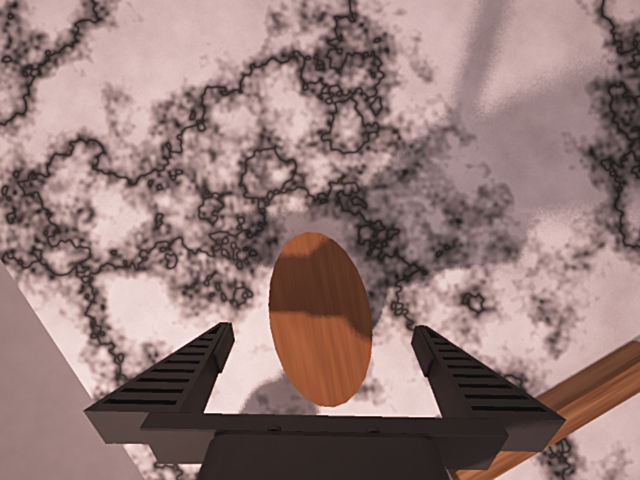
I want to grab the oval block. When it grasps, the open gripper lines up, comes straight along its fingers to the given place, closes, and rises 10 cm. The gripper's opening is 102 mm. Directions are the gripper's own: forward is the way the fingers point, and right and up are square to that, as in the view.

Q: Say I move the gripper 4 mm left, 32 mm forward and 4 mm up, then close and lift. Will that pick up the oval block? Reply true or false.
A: true

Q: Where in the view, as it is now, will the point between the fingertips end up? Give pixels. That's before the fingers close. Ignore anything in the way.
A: (317, 291)

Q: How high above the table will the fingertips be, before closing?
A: 23 mm

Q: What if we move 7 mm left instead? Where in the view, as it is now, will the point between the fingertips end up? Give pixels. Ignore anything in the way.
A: (311, 332)

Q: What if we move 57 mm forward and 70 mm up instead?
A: (324, 187)

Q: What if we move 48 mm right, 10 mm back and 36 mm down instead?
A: (401, 391)

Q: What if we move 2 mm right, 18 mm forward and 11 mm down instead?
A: (325, 323)
